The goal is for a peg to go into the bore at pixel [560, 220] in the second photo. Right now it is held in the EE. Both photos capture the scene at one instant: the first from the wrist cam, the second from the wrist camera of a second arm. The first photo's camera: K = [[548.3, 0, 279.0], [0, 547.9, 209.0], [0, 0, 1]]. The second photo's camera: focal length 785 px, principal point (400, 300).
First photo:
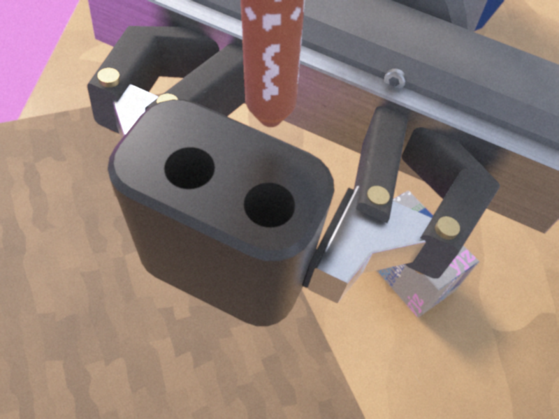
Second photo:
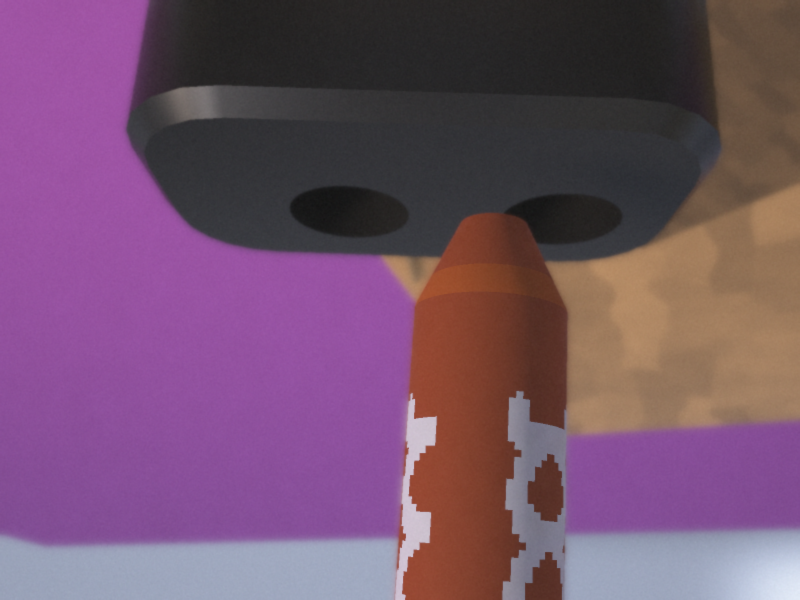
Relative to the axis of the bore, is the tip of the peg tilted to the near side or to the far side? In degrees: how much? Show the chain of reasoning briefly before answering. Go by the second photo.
If it were straight, the peg would be seen about 66° from end-on
It's seen about 68° from end-on
Its back end leans 68 - 66 = 2° to the far side, so its tip points to the near side
Final answer: 2° to the near side
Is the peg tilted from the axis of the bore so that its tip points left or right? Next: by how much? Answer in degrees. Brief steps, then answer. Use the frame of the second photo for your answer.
Tip at (493, 226)
10 mm back along its center line: (486, 415)
If it were straight, that would be at (493, 413)
The difference has a component of 7.7 px left
At about 20.52 px/mm, that's 7.7 / 20.52 = 0.4 mm
Its back end leans asin(0.4 / 10) = 2° that way, so its tip points right
Final answer: 2° right
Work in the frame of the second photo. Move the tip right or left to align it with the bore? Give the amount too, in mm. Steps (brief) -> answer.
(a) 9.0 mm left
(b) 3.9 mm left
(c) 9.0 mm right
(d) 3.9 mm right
Tip at (493, 226), bore at (560, 220)
Gap along the axis ≈ 5.7 mm
Pushed straight in, it lands at (494, 131)
Its miss has a component of 64.3 px left
Scale that way ≈ 16.39 px/mm
Offset = 64.3 / 16.39 = 3.9 mm
Final answer: d
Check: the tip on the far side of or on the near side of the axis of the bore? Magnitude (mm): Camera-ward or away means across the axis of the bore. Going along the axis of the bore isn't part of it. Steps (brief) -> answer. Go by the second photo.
The second photo: tip at (493, 226), bore at (560, 220)
The first photo: tip at (270, 118), bore at (269, 204)
Let g be the gap along the axis, d the offset away from the second photo's camera, and s the offset to the right in the second photo
s ≈ -3.9 mm
In the second photo it looks 0.1 mm out along the axis: 0.91 g + 0.42 d + 0.02 s = 0.1
In the first photo it looks 13.7 mm out along the axis: 0.49 g - 0.85 d - 0.18 s = 13.7
Solving: g = 5.7 mm, d = -12.0 mm
Final answer: 12.0 mm to the near side
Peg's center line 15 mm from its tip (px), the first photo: (271, 51)
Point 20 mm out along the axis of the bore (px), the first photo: (278, 127)
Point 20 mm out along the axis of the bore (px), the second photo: (568, 523)
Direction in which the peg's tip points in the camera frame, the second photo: [0.07, -0.96, 0.28]
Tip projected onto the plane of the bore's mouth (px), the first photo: (268, 139)
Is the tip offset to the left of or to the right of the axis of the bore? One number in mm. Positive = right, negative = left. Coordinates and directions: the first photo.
-1.2
